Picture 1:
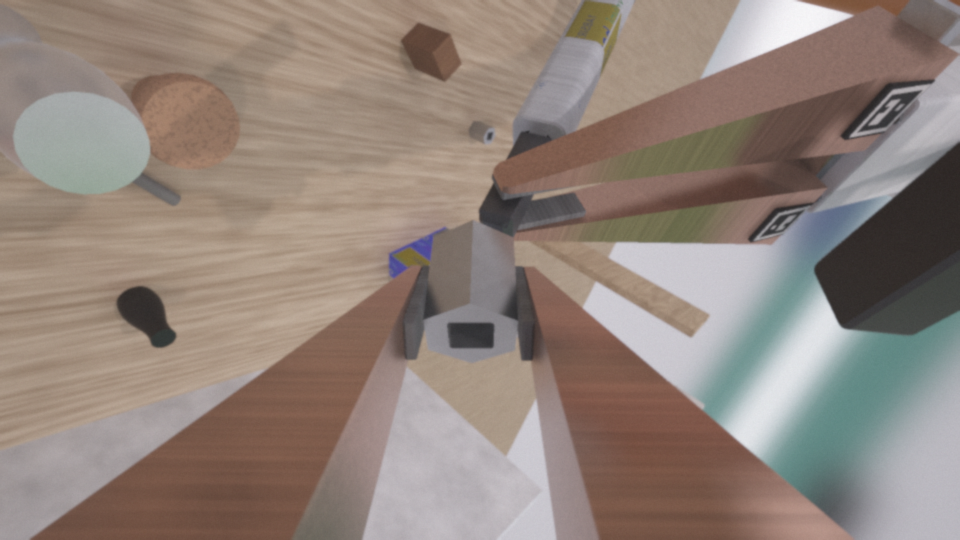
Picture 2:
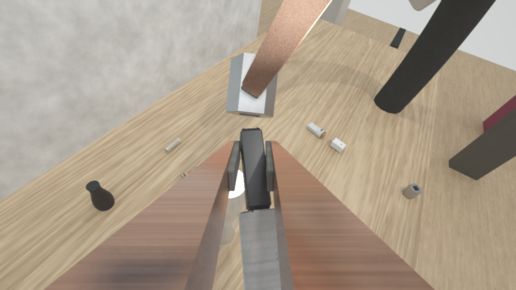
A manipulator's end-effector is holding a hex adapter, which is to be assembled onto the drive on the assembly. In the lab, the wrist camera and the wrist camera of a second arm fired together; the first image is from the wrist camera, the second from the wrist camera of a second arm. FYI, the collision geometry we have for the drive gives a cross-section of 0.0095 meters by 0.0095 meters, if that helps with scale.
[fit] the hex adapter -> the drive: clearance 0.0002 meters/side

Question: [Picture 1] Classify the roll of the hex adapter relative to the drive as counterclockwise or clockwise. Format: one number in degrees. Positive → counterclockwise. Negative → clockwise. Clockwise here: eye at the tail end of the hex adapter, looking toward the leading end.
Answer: -1.7
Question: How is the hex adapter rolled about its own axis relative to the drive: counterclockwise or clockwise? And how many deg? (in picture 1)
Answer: 1.7 deg clockwise
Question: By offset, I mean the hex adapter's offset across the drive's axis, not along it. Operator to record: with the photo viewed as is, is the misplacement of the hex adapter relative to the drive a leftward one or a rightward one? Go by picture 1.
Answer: Leftward
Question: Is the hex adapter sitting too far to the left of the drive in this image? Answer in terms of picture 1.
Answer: Yes
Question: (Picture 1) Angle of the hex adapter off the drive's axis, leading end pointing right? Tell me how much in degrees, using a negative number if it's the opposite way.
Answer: -18.0
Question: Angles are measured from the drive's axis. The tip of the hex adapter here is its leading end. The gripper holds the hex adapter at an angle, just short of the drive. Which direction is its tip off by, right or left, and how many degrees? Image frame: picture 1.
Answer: Left, 18.0 degrees
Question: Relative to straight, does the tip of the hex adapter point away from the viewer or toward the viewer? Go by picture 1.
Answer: away
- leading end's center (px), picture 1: [473, 252]
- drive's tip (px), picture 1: [493, 230]
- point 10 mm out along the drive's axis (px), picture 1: [478, 260]
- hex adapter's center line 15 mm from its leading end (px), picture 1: [472, 299]
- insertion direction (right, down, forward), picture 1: [0.39, -0.79, 0.47]
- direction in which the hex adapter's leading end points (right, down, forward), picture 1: [0.01, -0.74, 0.67]
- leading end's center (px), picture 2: [249, 115]
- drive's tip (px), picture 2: [250, 130]
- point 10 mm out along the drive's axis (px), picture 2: [247, 111]
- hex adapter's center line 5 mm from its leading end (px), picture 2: [250, 104]
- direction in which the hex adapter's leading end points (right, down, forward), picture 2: [-0.11, 0.99, 0.03]
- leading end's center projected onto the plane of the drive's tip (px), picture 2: [251, 132]
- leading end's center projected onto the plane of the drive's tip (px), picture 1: [487, 227]
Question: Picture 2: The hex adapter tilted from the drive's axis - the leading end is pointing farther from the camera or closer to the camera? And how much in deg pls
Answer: 21.5 deg farther
